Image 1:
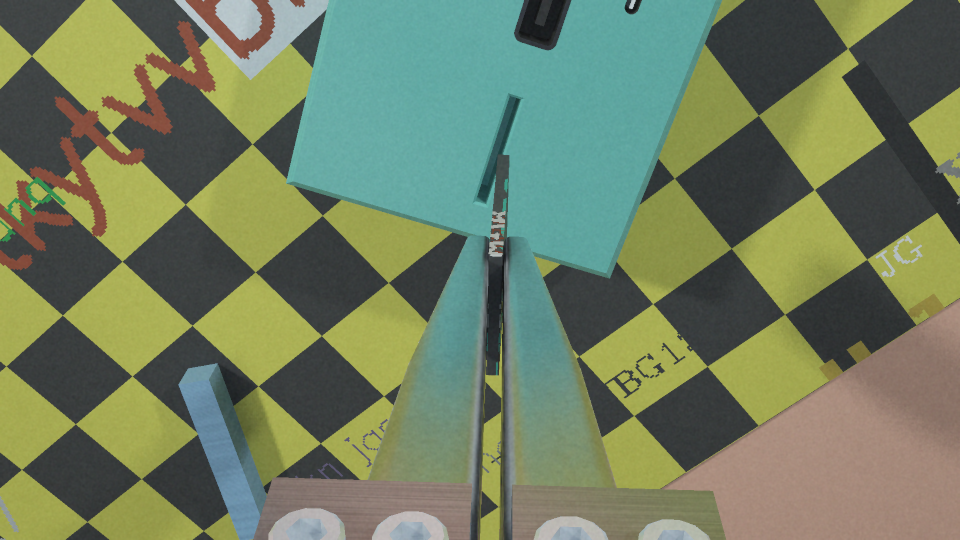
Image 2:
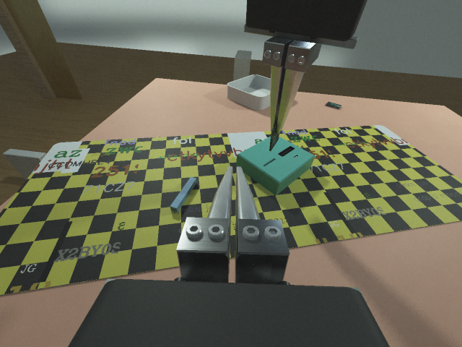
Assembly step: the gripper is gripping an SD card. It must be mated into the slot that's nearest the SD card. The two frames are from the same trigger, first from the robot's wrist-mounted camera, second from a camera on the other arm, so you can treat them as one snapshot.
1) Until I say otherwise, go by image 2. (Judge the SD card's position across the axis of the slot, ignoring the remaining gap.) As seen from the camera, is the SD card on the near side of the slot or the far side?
near
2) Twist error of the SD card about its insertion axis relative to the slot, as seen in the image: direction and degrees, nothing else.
counterclockwise 16.0°
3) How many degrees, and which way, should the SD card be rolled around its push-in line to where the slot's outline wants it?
16.0° clockwise.
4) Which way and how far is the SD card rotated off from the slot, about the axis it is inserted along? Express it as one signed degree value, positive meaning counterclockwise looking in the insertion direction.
+16.0°
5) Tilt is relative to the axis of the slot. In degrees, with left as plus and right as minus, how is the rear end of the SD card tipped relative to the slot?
+4.4°
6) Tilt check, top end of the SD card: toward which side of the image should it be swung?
Right
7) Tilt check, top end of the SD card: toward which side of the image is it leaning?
Left
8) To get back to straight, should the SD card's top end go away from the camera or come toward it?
Away
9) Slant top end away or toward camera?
away
